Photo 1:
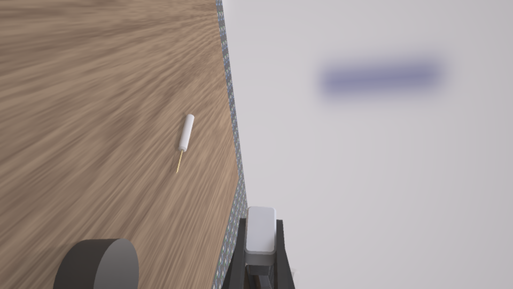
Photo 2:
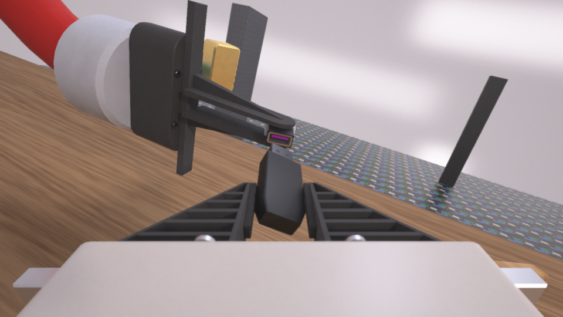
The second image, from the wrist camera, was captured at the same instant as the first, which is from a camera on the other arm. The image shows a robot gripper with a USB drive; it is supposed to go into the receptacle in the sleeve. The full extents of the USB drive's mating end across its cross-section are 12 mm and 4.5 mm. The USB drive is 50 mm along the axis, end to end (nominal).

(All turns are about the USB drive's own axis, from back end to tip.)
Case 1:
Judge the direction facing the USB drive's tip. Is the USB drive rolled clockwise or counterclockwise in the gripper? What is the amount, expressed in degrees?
Counterclockwise, 28°
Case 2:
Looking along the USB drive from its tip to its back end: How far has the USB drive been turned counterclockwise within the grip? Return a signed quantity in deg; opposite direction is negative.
+28
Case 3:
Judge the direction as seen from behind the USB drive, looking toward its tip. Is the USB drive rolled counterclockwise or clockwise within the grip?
Clockwise
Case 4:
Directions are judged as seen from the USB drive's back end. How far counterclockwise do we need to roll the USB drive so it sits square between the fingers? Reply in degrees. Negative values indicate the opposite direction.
+28
